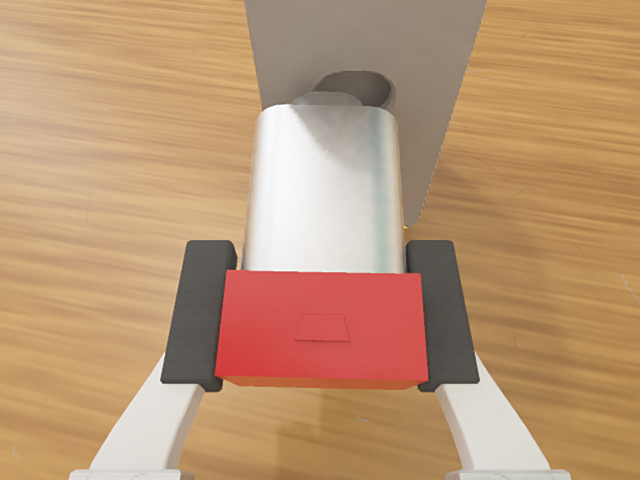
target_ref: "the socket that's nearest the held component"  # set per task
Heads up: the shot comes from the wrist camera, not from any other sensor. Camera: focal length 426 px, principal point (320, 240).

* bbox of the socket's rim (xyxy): [315, 74, 392, 121]
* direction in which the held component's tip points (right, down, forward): [0.02, -0.92, 0.39]

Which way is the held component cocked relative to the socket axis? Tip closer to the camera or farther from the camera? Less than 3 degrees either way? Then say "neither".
closer
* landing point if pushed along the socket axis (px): (326, 100)
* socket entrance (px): (353, 99)
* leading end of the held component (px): (326, 110)

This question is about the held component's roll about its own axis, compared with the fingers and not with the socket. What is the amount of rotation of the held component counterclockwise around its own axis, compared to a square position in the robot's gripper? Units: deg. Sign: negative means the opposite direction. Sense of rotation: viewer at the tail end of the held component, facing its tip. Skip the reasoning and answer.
0
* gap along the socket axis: 3.8 mm

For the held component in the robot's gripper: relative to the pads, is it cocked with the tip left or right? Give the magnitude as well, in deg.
right, 1 degree
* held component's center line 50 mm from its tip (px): (322, 306)

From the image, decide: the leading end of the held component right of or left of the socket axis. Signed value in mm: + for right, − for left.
-6.9

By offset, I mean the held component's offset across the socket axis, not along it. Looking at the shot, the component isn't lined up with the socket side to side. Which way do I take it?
Right
